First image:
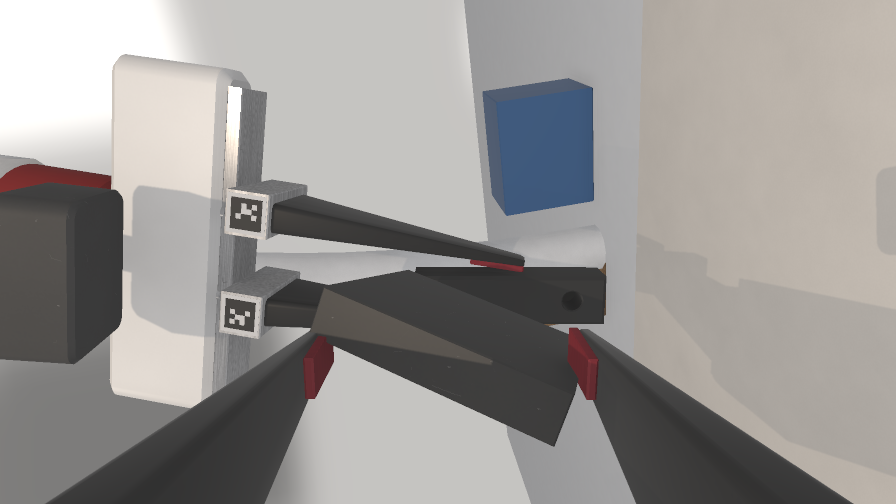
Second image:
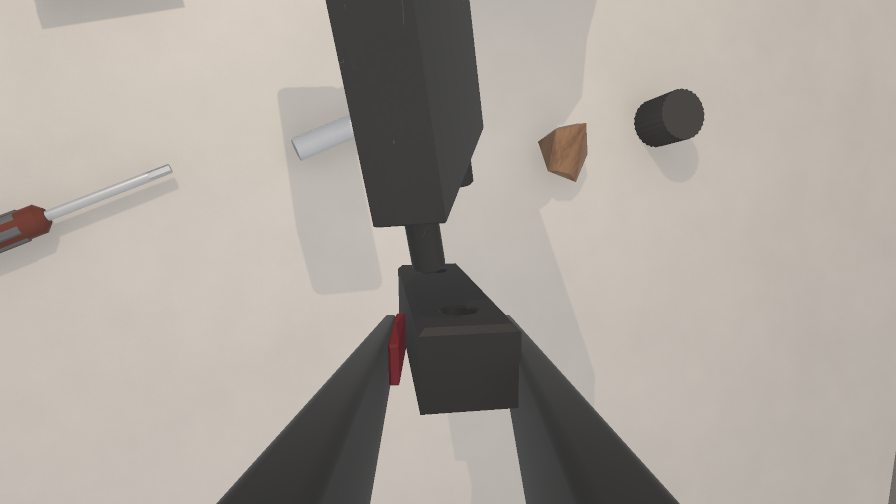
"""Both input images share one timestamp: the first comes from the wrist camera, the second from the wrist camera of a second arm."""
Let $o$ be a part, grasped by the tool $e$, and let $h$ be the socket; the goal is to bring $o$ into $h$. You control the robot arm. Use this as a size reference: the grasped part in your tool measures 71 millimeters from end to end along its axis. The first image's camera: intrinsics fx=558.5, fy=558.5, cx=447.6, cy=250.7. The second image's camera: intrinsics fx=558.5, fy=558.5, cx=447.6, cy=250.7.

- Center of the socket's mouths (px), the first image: (510, 301)
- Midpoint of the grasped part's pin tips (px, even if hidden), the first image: (495, 316)
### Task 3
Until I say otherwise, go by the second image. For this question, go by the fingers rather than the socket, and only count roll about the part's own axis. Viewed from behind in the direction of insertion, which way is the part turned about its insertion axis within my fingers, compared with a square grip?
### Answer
Clockwise
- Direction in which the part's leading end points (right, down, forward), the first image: [0.28, -0.03, 0.96]
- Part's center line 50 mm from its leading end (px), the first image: (456, 344)
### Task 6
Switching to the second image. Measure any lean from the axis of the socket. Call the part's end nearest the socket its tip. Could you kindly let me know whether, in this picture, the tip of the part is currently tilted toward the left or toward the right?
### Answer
The tip is tilted toward the right.
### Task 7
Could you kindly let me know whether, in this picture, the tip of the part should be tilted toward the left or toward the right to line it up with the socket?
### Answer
The tip should be tilted toward the left.
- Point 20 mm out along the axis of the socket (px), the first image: (516, 318)
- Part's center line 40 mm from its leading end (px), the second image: (420, 33)
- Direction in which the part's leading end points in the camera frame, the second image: [0.14, 0.89, 0.43]
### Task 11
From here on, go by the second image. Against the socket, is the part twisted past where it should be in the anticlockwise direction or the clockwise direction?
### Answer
clockwise
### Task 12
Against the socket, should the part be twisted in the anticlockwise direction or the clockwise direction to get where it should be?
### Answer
anticlockwise
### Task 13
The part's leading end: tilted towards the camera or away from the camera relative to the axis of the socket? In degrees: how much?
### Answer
Away, 17 deg
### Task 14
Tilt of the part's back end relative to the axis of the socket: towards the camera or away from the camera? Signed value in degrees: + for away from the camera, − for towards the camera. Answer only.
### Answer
-17
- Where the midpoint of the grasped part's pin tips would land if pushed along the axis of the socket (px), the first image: (491, 301)
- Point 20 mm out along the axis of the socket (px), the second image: (442, 205)
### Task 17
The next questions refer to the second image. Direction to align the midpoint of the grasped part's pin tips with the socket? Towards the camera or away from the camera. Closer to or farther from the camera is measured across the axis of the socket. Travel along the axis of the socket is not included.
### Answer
Away
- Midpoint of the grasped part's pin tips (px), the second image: (448, 218)
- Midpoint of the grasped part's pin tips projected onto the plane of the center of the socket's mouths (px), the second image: (449, 293)
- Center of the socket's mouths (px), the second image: (444, 287)
